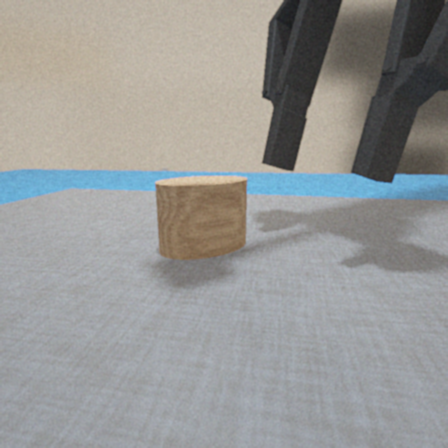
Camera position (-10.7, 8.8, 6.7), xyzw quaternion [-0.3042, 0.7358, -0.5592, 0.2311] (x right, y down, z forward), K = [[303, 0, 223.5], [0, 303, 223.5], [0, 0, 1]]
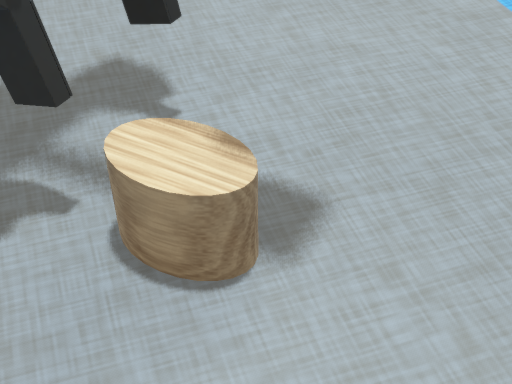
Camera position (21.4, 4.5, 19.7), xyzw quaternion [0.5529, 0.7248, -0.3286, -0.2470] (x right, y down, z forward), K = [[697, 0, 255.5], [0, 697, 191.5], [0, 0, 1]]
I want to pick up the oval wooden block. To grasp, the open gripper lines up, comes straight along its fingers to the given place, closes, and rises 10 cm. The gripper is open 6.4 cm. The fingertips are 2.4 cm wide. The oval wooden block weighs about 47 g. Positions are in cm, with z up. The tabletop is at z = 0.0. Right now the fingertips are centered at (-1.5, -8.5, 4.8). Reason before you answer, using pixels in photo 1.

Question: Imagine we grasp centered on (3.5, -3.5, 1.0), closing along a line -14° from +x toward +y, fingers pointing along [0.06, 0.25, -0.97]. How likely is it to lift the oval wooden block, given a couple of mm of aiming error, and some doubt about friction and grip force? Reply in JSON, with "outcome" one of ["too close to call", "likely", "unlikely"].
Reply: Open fingertips: (183, 220) and (229, 245)
Their height above the table: 1.0 cm
Way in: clear.
The fingers overlap it by 3.8 cm from their tips.
Width at the pads: 3.8 cm
Once gripped, the pads press on it head-on.
Weight: about 47 g
Center of mass: (204, 214)
The pads can hold that.
Answer: {"outcome": "likely"}
